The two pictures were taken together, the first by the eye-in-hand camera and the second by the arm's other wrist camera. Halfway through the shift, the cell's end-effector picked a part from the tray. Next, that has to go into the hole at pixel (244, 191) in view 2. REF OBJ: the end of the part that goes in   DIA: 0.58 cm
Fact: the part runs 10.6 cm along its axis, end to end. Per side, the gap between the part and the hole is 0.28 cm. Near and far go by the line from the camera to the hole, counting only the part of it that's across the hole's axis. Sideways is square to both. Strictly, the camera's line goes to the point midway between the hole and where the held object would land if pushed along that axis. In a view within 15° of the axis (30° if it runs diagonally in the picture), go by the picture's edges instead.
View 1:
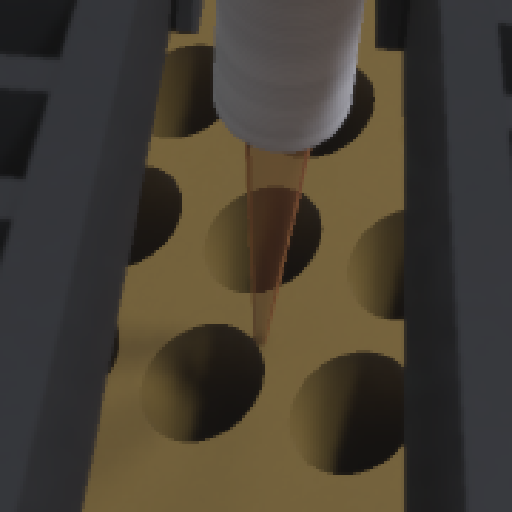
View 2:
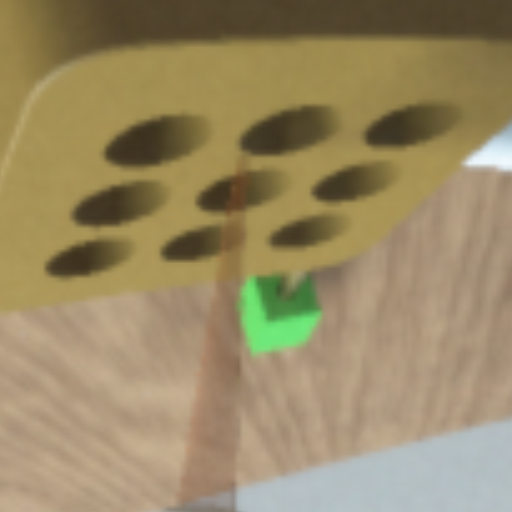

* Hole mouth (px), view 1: [262, 238]
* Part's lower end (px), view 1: [260, 339]
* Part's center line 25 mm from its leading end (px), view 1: [272, 202]
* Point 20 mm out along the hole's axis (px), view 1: [192, 114]
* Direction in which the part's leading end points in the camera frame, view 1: [-0.10, 0.62, 0.77]
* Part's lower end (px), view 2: [242, 157]
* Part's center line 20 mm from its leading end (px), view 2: [224, 323]
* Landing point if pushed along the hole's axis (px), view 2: [242, 154]
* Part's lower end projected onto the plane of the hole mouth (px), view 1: [261, 341]
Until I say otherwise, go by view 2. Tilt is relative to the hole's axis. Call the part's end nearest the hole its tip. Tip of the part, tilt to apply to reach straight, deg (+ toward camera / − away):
8°
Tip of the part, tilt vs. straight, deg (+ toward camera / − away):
-8°
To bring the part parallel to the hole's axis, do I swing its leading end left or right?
Left
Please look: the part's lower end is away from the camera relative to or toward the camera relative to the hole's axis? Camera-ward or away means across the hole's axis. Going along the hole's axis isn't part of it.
Toward
